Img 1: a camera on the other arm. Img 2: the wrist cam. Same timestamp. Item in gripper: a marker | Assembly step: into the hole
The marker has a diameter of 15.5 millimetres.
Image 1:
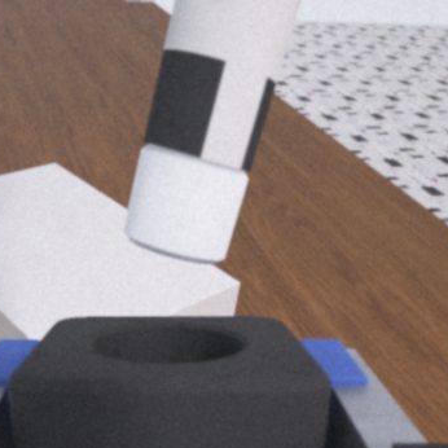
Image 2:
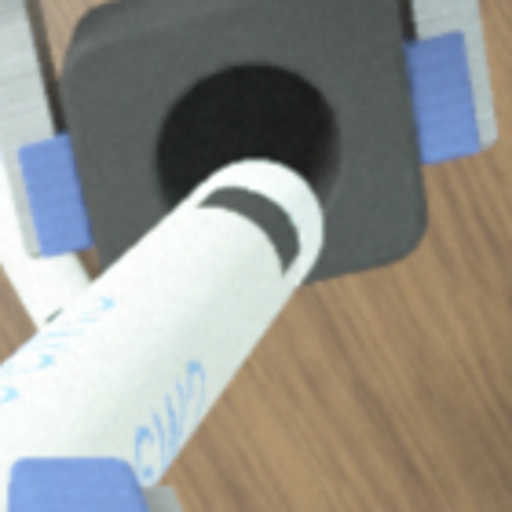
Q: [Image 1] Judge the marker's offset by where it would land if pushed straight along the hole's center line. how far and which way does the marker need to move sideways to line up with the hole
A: 0.8 mm left
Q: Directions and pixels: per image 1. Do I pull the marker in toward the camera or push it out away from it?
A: Pull it in toward the camera, 5.4 mm.
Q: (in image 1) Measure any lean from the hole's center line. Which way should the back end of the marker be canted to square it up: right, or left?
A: It should be canted left.
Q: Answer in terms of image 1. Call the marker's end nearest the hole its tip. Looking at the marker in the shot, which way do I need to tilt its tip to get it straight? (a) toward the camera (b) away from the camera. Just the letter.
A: a
